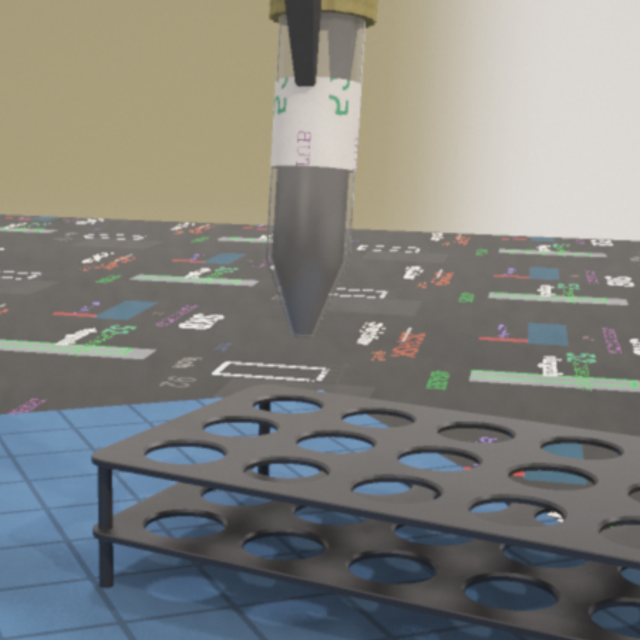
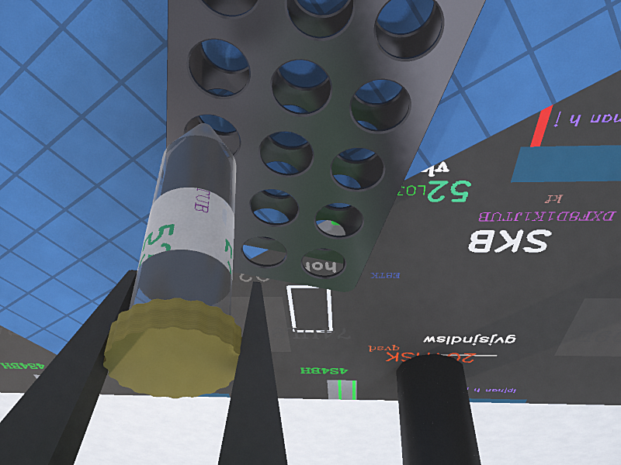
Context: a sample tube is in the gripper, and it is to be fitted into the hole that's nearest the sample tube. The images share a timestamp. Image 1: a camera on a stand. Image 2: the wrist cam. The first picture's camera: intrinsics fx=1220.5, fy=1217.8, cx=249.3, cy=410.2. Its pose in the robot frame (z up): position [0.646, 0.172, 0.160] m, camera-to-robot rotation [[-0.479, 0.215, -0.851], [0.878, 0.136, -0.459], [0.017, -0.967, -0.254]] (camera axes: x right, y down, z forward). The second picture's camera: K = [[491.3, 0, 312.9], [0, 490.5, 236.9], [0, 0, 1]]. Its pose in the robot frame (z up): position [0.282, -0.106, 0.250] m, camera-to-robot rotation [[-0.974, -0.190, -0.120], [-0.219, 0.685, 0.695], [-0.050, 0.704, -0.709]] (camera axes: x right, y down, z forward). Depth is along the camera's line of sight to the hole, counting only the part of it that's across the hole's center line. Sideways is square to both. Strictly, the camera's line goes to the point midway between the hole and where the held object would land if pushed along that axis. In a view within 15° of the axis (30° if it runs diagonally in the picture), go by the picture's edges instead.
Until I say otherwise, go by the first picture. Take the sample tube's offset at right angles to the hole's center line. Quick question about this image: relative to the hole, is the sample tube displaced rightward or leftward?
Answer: It's displaced rightward.
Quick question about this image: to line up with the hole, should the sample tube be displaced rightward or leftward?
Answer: It should be displaced leftward.
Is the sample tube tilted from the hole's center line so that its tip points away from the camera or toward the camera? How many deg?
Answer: toward, 7.7 deg
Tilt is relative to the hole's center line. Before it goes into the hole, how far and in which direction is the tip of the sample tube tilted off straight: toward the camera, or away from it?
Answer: 7.7° toward the camera
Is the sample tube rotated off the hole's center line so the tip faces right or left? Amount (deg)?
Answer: left, 2.0 deg
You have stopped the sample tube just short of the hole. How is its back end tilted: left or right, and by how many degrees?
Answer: Right, 2.0°
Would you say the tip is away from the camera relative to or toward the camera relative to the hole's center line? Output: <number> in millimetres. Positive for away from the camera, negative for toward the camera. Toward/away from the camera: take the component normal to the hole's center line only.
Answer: 0.9
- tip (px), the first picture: (302, 336)
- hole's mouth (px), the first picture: (285, 469)
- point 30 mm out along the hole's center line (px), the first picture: (288, 378)
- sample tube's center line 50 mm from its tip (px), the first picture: (312, 174)
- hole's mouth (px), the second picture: (218, 70)
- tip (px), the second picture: (204, 130)
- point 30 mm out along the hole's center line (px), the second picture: (204, 104)
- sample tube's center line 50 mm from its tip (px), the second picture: (193, 216)
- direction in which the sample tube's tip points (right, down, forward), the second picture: [-0.09, -0.70, 0.70]
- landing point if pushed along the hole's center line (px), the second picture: (223, 78)
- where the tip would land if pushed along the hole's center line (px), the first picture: (298, 468)
